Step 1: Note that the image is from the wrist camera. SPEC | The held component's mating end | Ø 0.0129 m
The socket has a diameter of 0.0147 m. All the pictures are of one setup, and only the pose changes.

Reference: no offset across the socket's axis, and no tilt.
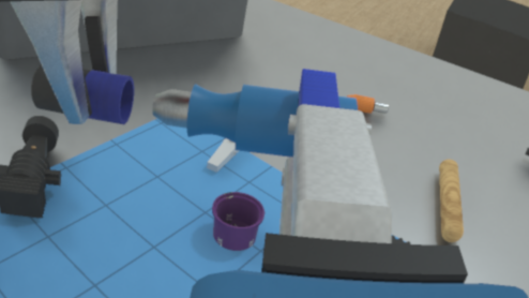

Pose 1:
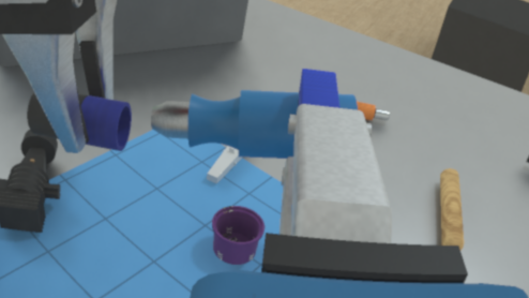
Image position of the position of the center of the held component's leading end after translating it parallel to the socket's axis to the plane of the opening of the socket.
(125, 113)

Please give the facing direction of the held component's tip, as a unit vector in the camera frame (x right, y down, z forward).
[-0.99, -0.05, -0.12]

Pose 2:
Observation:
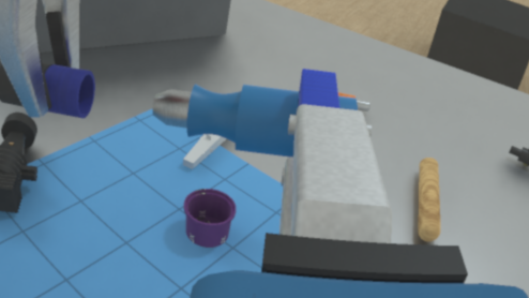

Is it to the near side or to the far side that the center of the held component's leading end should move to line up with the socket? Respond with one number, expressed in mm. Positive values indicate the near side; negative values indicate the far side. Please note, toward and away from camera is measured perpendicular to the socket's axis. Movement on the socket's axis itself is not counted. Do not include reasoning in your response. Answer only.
1

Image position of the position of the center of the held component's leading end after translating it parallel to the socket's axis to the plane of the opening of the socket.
(87, 94)

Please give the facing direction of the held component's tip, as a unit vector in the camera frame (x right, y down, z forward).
[-0.99, -0.13, -0.06]
